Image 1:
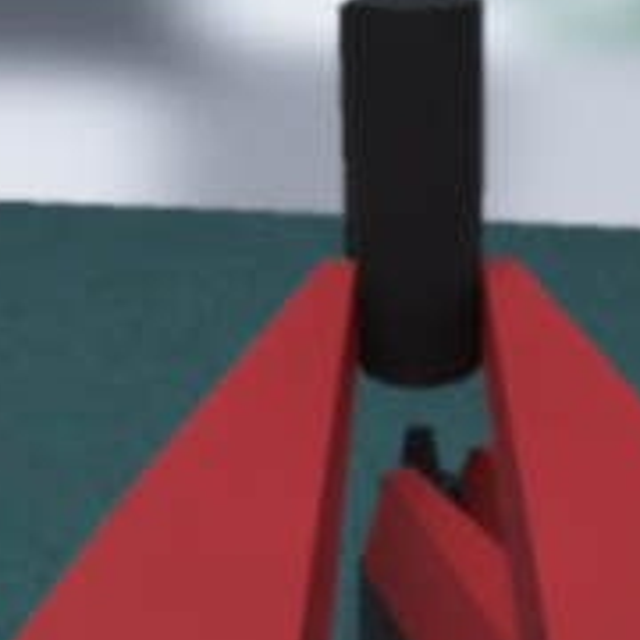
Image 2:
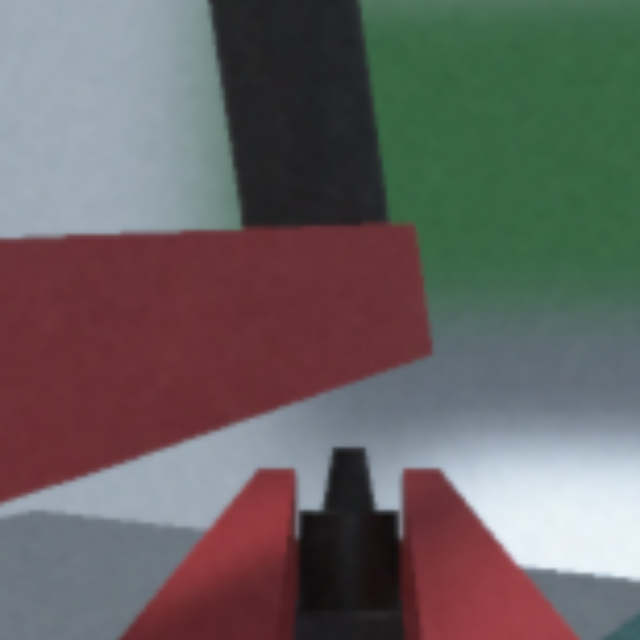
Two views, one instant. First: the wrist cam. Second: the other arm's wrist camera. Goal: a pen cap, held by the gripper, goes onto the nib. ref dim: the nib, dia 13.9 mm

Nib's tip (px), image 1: (419, 428)
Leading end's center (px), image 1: (420, 360)
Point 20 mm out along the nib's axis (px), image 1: (416, 296)
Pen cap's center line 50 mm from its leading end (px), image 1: (416, 15)
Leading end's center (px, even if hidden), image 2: (335, 359)
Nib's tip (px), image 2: (349, 447)
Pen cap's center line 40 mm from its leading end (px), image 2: (288, 33)
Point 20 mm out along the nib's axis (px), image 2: (349, 290)
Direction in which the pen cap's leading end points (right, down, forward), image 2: [0.14, 0.98, 0.11]
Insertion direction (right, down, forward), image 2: [0.00, 1.00, -0.06]
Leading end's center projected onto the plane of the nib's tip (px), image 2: (335, 446)
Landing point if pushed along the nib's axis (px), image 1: (421, 434)
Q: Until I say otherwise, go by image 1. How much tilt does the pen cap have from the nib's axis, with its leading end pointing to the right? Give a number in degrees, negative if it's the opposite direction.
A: 0
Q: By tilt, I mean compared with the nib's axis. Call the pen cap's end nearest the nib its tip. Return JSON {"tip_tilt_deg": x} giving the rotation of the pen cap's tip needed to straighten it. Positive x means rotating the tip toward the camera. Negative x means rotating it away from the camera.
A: {"tip_tilt_deg": 13}
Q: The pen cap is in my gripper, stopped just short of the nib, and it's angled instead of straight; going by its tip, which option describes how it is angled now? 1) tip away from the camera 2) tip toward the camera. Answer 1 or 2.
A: 1
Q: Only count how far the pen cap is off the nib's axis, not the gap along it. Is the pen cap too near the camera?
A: Yes
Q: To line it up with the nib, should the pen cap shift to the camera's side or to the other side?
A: the other side
